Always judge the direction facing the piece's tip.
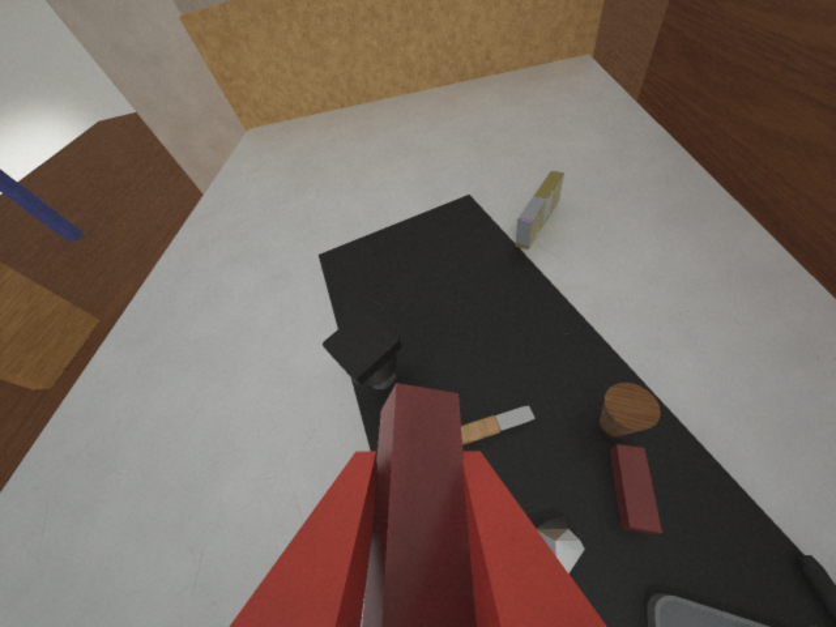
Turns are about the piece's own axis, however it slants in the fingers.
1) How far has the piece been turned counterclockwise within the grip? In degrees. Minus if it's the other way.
18
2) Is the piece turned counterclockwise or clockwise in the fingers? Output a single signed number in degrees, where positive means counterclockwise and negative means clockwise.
18
